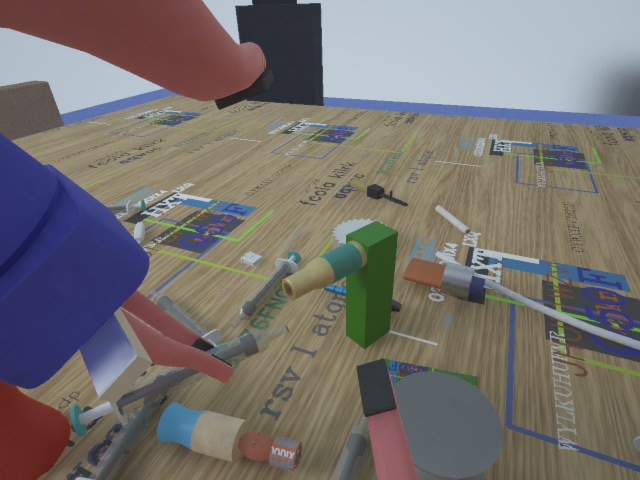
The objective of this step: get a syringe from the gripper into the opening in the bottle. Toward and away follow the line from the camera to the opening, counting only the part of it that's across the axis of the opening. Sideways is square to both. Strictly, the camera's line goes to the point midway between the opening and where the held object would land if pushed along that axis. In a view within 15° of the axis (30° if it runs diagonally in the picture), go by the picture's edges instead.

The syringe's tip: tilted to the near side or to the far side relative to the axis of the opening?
near side
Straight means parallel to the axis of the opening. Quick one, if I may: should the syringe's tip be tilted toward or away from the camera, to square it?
Away
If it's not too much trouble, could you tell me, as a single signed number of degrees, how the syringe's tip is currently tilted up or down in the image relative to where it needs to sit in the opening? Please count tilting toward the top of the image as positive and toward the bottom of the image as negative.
-6°
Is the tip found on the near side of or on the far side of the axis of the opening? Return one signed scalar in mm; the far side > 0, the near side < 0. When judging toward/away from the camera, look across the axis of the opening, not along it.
-0.1
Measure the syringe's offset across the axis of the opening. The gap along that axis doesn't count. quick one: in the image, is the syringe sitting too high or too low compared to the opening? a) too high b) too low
b
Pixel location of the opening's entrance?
[288, 289]
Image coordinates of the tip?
[287, 328]
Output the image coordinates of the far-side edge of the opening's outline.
[285, 291]
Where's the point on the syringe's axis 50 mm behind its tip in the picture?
[190, 370]
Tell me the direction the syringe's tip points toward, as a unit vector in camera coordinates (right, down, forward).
[0.87, -0.31, 0.39]
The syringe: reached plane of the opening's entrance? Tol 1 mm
no
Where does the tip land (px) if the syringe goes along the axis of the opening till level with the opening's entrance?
[303, 318]
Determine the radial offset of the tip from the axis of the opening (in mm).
17.3 mm
